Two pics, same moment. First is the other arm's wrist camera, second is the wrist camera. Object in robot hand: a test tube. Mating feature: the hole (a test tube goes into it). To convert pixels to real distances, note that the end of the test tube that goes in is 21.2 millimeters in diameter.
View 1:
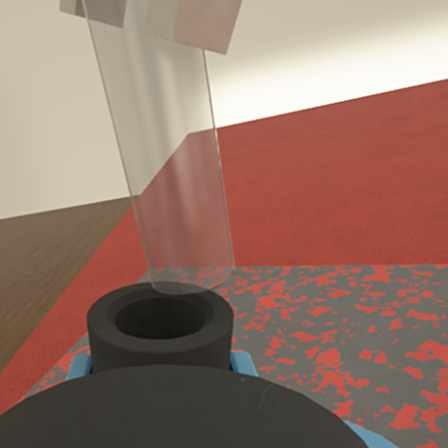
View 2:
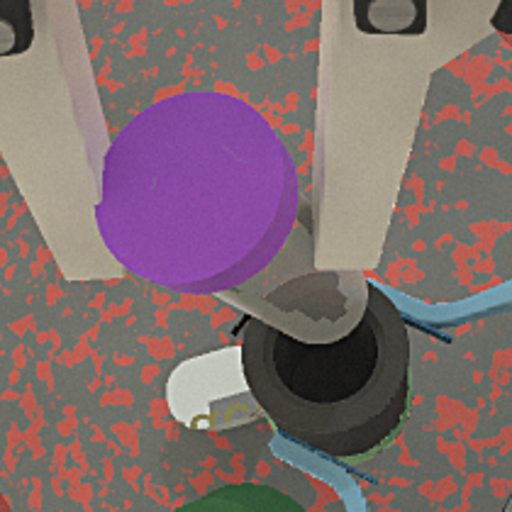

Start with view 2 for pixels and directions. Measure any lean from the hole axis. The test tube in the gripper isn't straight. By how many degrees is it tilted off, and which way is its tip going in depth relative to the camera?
7°, tip away from the camera

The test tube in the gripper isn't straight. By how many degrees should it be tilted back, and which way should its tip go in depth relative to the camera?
7°, tip toward the camera

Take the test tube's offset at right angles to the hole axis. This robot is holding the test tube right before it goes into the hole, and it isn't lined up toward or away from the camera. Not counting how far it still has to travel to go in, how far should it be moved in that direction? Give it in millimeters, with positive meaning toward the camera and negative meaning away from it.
+9.8 mm

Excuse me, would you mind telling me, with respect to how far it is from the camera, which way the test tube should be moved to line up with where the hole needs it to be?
Nearer the camera

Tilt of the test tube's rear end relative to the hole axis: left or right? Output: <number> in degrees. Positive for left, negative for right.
9

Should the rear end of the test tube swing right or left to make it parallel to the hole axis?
right

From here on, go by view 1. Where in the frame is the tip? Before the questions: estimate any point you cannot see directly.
(193, 278)

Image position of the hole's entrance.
(159, 311)

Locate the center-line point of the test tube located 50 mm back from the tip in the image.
(148, 46)

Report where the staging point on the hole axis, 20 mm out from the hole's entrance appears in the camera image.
(158, 234)

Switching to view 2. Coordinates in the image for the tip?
(319, 296)

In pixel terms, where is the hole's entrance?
(324, 349)

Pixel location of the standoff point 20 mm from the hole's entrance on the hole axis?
(314, 320)

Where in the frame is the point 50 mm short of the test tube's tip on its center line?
(248, 235)

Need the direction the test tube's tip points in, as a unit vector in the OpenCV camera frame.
[0.28, 0.04, 0.96]

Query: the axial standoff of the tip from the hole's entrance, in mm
6.4 mm

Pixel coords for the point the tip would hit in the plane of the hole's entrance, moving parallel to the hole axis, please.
(322, 306)

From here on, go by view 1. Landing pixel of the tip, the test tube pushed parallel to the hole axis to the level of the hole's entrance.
(192, 301)
